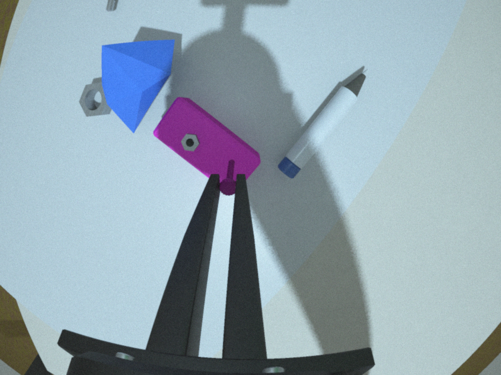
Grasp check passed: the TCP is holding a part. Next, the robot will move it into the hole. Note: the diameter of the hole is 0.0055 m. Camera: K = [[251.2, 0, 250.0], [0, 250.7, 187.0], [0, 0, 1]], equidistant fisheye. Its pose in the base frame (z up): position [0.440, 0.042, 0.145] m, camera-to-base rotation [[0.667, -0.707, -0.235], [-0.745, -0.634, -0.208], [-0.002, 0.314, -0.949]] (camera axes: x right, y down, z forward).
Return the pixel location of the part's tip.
(231, 162)

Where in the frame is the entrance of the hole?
(189, 142)

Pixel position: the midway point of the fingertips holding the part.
(228, 181)

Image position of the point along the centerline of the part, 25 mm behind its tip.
(228, 183)

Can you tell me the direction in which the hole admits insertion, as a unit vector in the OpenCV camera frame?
[0.00, -0.31, 0.95]

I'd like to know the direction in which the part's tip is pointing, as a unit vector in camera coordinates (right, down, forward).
[0.00, -0.56, 0.83]

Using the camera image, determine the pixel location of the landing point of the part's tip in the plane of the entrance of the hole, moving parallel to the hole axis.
(231, 161)

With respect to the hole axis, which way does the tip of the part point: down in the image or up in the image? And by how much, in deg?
up, 16.1°

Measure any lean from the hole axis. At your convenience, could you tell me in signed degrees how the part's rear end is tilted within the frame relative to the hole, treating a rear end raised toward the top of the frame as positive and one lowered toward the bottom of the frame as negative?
-16.1°

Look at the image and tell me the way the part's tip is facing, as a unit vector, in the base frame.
[0.20, 0.19, -0.96]

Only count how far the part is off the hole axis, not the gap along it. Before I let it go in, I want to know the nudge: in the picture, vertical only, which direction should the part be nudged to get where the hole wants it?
Up

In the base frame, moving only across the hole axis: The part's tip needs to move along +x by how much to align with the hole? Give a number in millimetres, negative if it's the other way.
-9

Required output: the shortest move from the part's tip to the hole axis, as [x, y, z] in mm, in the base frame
[-8.5, 28.8, 0.0]
